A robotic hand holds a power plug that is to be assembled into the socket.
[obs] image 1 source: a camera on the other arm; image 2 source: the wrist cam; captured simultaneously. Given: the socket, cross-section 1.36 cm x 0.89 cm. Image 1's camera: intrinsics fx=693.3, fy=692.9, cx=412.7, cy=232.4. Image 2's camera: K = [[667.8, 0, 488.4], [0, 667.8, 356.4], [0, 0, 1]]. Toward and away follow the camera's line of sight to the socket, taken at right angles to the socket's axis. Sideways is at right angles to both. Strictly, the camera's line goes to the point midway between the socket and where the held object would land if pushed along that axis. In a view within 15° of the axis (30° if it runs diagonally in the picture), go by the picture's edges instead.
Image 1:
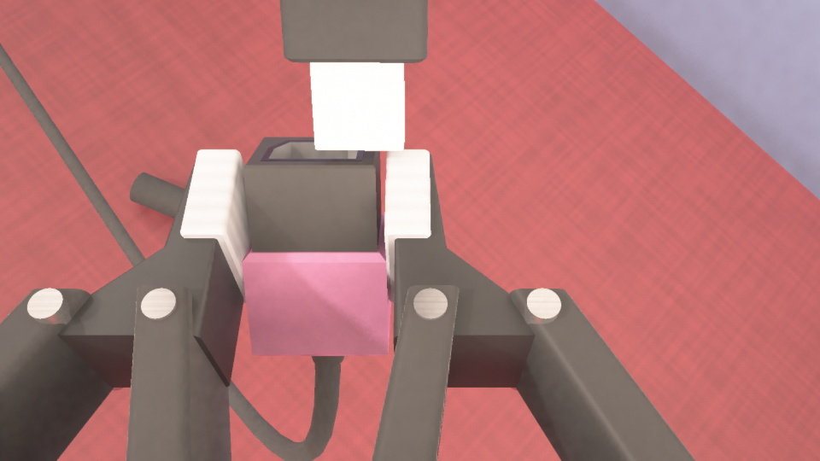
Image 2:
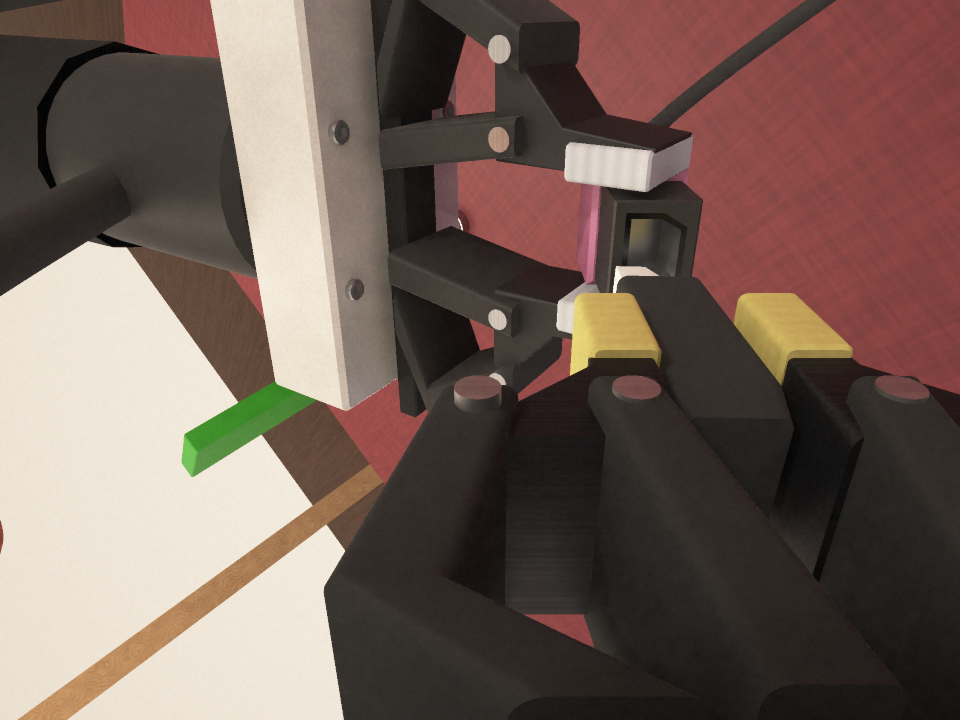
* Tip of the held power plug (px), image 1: (361, 142)
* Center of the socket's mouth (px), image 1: (315, 150)
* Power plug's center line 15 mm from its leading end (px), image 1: (358, 44)
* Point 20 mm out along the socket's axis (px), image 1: (307, 21)
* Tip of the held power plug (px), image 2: (635, 300)
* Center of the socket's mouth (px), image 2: (652, 256)
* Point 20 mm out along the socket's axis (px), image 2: (681, 299)
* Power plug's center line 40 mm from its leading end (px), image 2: (695, 422)
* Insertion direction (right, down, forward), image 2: [0.00, -0.46, 0.89]
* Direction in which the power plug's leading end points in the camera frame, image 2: [0.00, -0.46, 0.89]
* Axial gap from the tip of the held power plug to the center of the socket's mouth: 2.2 mm
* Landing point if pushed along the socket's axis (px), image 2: (632, 296)
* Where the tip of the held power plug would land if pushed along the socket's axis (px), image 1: (362, 155)

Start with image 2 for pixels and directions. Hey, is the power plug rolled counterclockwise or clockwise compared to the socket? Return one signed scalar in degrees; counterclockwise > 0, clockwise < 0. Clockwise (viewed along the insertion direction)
-1.4

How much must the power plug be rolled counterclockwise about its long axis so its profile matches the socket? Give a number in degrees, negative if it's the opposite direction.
1.4

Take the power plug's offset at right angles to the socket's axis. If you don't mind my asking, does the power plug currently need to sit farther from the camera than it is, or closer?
closer

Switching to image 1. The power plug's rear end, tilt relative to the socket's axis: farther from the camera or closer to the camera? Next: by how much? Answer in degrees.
0.0°

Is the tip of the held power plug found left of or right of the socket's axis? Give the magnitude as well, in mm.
Right, 7.3 mm

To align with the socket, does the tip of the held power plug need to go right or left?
Left
